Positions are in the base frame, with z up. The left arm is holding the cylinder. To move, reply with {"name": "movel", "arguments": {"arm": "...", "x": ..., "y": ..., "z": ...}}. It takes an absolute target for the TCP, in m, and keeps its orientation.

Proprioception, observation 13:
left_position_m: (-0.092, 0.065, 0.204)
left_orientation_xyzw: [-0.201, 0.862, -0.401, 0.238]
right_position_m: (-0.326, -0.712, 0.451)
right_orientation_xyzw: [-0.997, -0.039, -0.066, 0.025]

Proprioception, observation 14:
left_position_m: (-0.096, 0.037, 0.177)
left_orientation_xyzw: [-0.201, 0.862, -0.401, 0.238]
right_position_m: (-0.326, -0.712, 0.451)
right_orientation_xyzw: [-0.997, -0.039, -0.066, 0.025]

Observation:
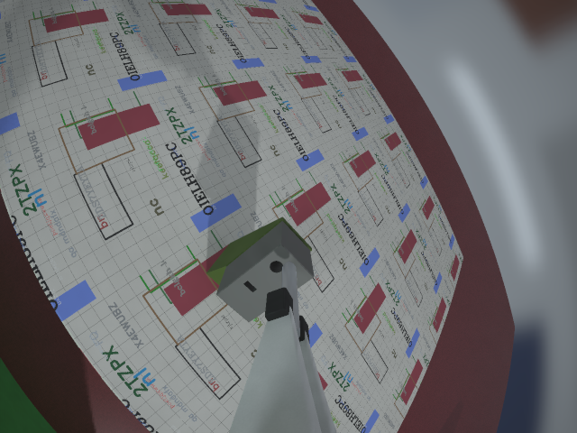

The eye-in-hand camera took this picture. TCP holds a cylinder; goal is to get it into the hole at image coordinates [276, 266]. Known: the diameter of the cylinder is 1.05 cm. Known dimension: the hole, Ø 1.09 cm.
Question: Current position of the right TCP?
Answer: (-0.326, -0.712, 0.451)
